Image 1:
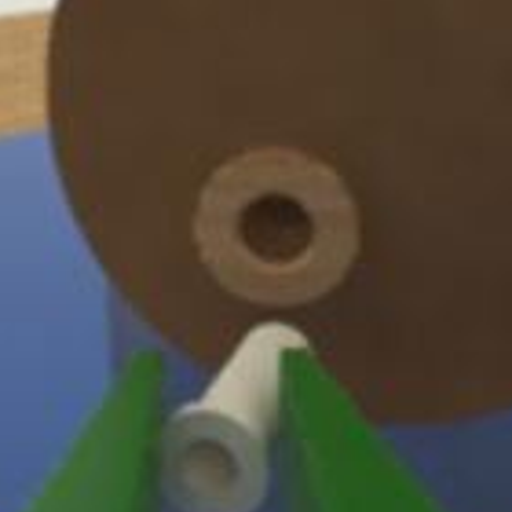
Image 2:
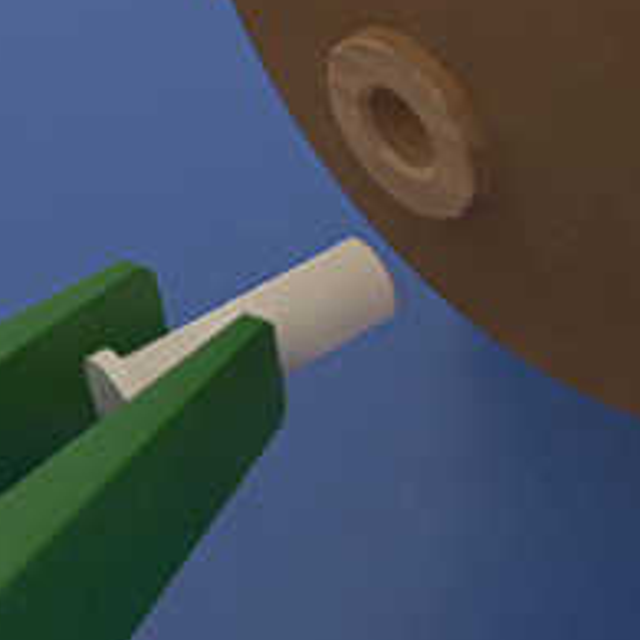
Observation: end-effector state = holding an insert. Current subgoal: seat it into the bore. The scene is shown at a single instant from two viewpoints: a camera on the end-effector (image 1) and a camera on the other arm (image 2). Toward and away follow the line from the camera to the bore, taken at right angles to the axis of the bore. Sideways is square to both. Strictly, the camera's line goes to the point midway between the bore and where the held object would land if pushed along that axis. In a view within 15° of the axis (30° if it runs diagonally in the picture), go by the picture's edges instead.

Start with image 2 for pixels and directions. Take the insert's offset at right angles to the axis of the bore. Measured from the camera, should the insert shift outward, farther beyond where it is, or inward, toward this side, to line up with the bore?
Inward

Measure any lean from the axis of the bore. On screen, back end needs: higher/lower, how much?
Lower, 7.7°

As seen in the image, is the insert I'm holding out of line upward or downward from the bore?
downward

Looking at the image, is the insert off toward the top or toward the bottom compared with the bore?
It's off toward the bottom of the image.
